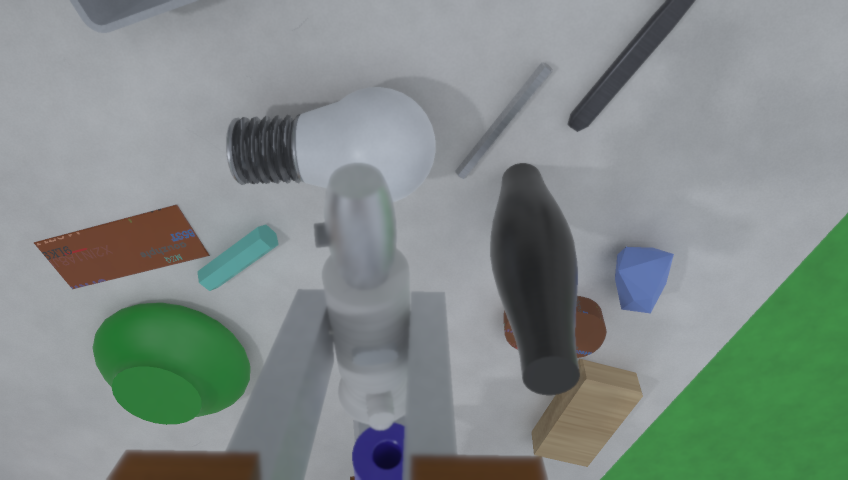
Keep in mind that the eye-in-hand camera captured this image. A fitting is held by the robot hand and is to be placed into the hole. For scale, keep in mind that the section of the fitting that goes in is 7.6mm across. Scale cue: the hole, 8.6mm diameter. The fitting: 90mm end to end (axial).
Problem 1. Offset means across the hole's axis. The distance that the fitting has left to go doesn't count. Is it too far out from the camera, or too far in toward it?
Too far out from the camera, 5.6 mm.
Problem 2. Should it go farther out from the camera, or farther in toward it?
Farther in toward the camera, 5.6 mm.
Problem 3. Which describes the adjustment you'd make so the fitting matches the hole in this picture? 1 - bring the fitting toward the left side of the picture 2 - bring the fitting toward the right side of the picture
2
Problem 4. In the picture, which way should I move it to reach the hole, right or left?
right
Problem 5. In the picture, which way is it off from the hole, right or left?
left
